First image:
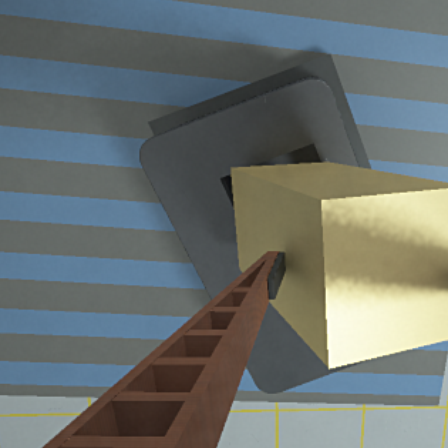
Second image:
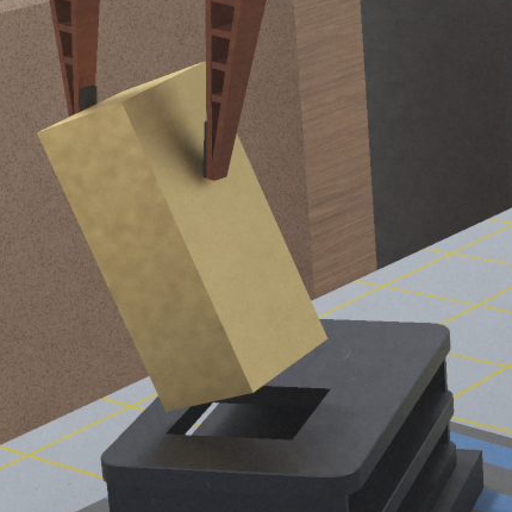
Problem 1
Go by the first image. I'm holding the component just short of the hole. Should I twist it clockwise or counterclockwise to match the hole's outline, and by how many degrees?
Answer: Counterclockwise, 20 degrees.
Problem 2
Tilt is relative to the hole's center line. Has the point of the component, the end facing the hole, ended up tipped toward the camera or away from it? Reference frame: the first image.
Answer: Away from it
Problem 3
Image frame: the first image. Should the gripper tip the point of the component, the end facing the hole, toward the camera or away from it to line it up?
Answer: Toward the camera
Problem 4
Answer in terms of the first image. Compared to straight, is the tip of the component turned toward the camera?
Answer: No
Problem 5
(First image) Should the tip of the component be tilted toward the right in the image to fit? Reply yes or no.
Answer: yes
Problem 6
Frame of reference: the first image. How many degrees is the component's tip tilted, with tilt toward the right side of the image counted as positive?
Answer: -18°
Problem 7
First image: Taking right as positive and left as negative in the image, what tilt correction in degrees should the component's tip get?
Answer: 18°
